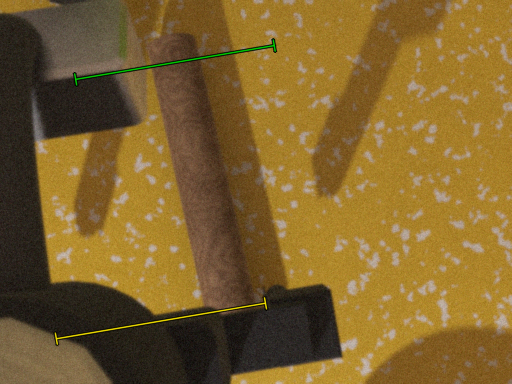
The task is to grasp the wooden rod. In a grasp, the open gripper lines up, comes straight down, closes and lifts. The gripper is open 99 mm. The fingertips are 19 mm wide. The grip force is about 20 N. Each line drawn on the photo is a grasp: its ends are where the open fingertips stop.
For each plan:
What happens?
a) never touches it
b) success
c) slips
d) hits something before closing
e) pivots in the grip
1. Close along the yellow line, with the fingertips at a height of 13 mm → b
